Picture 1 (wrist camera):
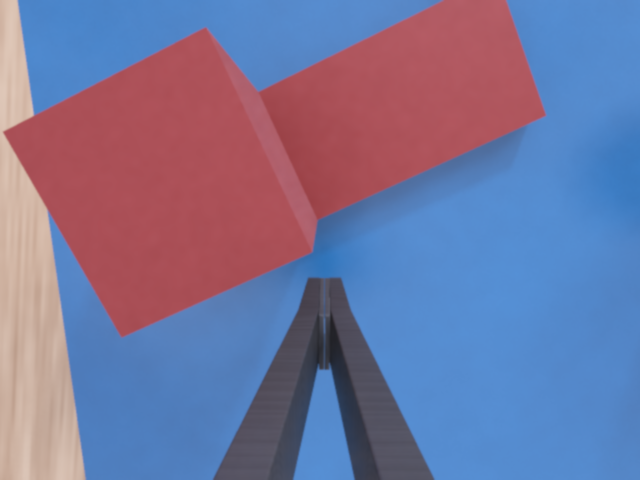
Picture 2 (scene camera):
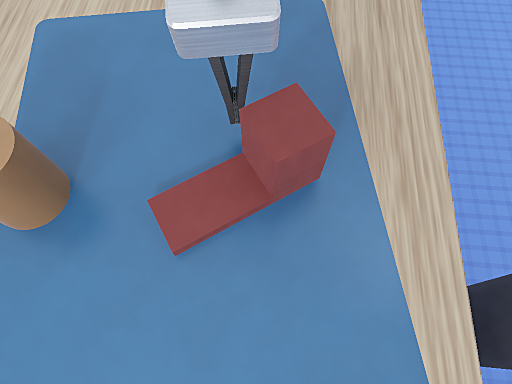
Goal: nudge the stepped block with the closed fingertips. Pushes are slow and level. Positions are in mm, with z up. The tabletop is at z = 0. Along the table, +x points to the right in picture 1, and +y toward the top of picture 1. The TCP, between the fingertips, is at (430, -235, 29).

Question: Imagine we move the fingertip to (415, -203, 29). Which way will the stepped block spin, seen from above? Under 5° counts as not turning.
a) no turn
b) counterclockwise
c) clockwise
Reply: a

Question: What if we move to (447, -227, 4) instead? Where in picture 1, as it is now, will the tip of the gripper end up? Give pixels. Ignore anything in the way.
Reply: (364, 264)

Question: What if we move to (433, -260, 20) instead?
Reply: (332, 357)

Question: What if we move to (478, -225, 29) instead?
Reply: (459, 277)
